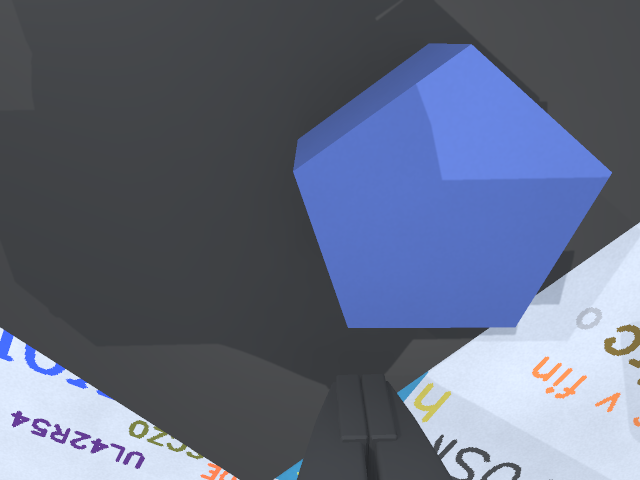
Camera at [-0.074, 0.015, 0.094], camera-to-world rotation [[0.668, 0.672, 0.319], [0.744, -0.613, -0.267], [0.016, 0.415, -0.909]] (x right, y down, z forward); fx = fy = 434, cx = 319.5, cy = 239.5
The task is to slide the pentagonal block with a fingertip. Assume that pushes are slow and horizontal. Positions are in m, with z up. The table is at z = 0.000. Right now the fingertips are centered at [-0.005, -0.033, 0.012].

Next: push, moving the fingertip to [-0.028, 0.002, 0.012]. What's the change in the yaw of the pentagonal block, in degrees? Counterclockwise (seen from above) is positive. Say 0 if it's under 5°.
0
